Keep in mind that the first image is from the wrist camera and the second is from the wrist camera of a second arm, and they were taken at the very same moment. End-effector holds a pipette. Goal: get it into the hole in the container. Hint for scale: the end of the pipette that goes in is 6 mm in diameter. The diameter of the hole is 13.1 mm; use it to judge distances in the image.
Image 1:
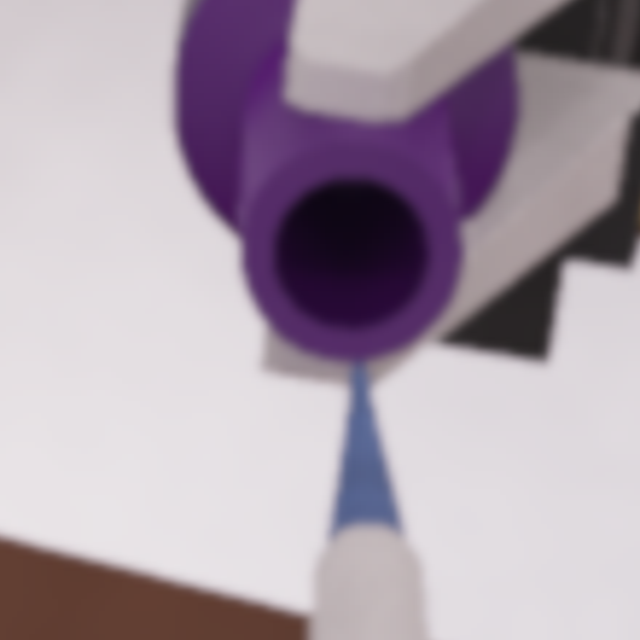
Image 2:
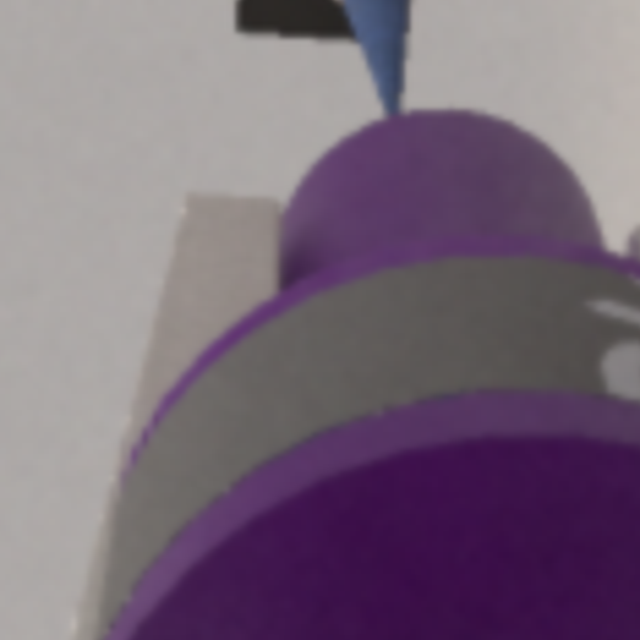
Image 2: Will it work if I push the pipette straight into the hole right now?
Yes. It's lined up and straight, so slide it straight in.
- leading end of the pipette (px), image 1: (359, 370)
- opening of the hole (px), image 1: (351, 254)
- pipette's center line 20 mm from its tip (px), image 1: (363, 472)
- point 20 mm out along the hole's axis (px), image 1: (354, 338)
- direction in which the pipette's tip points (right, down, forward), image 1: [-0.01, -0.54, 0.84]
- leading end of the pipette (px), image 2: (393, 109)
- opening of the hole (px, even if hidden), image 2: (439, 267)
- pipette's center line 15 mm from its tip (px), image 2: (384, 50)
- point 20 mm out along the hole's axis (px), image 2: (424, 161)
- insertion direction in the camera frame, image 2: [0.04, 0.36, -0.93]
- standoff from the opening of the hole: 3.1 cm
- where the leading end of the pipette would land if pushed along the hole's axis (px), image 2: (410, 265)
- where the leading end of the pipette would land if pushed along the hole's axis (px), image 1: (353, 235)

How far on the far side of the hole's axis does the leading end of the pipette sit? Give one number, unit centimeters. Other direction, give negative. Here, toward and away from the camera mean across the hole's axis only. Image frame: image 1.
-0.2

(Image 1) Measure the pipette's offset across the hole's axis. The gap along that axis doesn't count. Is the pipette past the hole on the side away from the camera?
No
